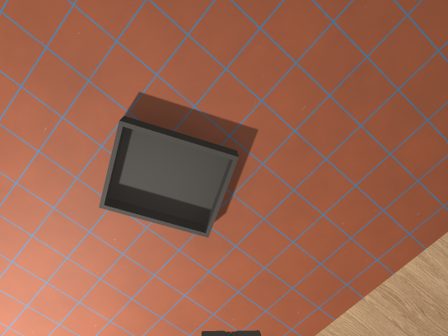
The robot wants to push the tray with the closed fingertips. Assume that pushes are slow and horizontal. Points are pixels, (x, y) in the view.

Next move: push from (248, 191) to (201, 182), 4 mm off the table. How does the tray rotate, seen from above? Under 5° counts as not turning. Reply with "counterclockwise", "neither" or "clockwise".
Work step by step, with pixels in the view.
In the view, it goes mostly left.
The center of mass is at (168, 177).
The push's line passes through the center of mass.
Pushing left, through the center of mass, slides it with almost no turn.
Answer: neither
